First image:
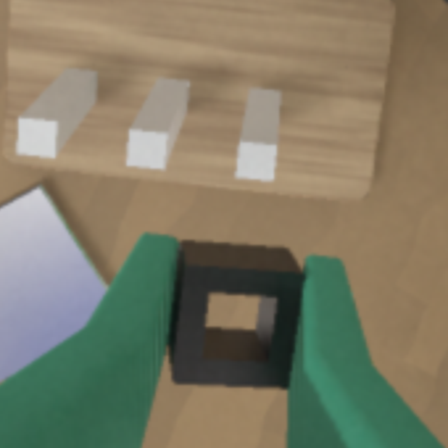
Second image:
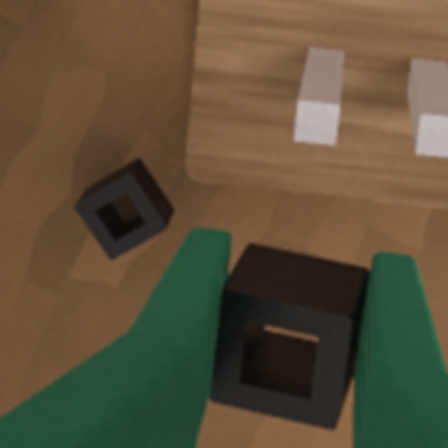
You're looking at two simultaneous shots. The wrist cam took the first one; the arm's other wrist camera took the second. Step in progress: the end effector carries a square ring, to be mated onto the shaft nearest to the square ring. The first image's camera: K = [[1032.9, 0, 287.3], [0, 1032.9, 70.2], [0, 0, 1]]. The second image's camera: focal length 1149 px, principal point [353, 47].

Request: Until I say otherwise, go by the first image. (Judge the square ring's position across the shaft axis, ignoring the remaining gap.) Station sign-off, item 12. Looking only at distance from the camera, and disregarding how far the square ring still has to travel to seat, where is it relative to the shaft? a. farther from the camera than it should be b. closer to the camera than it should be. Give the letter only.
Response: b
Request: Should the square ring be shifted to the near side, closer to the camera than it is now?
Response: No
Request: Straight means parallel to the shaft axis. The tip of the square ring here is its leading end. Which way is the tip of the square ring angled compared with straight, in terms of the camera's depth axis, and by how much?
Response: Away from the camera, 8°
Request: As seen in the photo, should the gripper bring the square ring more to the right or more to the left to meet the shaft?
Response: It should bring it more to the right.
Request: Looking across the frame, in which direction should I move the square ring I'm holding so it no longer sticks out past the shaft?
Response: To the right.
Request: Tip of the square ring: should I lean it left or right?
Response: Right.
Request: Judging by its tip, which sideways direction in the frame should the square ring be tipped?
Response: Right
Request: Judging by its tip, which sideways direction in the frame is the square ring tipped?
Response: Left
